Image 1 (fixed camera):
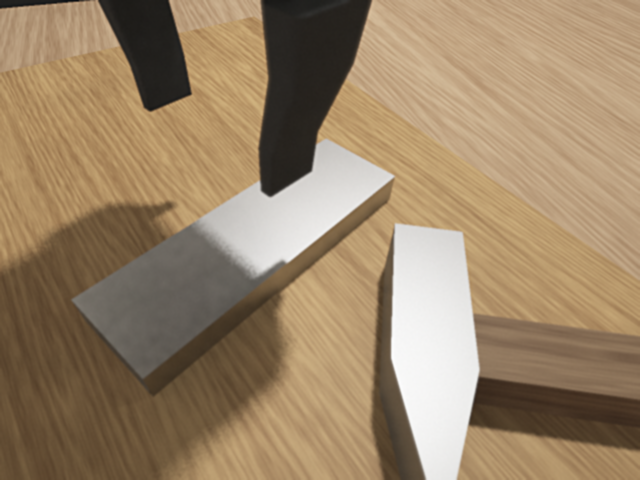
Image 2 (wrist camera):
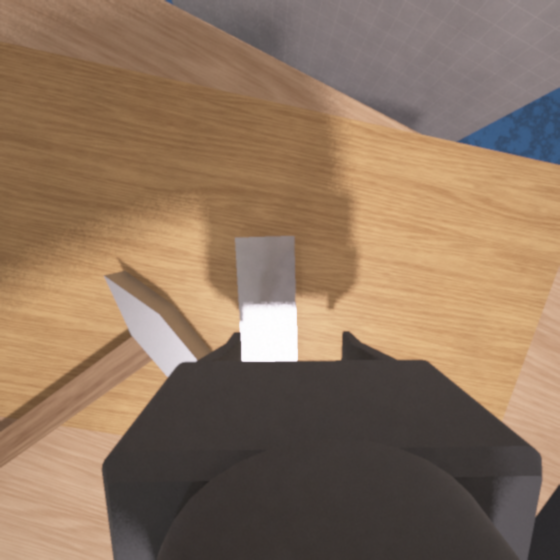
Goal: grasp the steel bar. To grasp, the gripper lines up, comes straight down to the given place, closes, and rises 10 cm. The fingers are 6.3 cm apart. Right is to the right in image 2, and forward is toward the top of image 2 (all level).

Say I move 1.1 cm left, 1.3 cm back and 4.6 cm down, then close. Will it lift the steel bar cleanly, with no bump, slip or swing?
Yes.
